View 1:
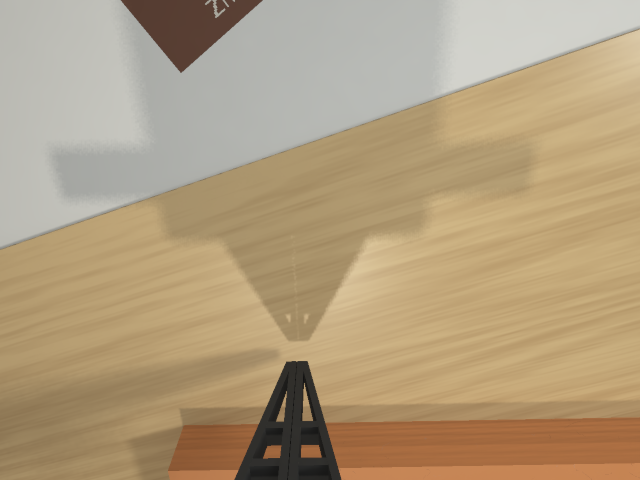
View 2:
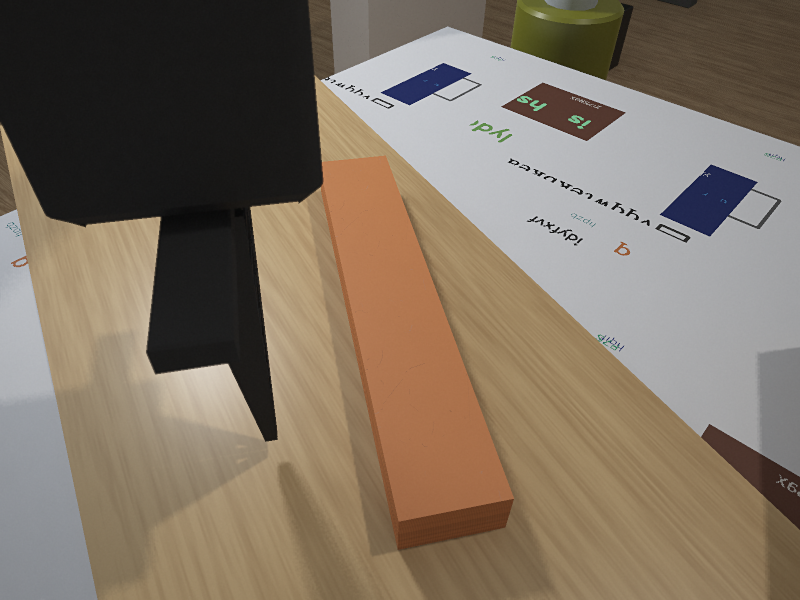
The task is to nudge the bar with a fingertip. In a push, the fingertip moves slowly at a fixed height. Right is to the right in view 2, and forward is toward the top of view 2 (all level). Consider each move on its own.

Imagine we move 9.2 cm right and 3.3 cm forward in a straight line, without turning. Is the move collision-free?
No.

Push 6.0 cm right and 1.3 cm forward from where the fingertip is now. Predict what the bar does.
It slides, and turns counterclockwise by about 15° (seen from above).

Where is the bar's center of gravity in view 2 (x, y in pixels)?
(390, 302)

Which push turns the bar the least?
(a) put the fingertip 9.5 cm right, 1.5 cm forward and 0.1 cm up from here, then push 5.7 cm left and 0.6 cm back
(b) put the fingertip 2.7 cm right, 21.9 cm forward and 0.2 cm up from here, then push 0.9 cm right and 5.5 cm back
(b)

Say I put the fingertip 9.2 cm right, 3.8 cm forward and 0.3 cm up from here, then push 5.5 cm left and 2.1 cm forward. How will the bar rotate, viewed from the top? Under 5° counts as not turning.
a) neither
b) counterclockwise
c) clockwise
c

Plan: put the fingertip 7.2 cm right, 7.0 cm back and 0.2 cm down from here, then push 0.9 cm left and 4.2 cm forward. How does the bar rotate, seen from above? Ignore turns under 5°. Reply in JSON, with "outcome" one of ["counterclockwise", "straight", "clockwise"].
{"outcome": "straight"}

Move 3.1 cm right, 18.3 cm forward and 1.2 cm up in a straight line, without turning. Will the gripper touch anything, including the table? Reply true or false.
true

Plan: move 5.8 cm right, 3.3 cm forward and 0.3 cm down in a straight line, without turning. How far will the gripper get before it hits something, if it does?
About 3.6 cm
